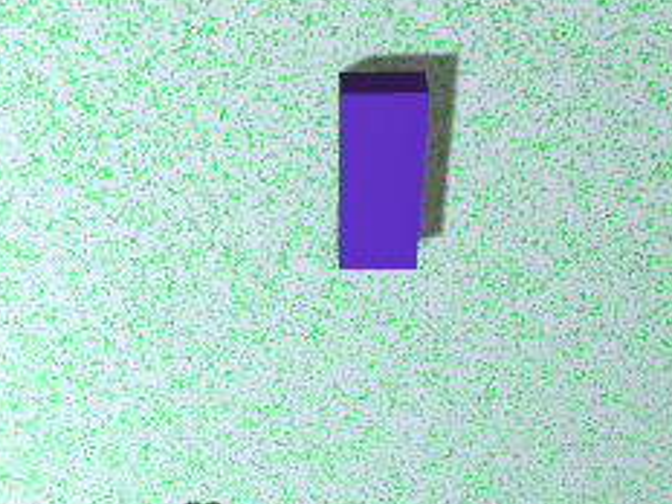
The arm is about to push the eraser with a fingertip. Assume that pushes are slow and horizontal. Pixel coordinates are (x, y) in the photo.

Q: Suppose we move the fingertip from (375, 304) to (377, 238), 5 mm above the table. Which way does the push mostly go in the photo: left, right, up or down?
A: up

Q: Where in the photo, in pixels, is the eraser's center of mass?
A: (379, 175)

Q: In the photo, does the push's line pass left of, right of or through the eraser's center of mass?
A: Through it

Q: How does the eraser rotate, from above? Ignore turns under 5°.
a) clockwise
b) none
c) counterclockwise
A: b
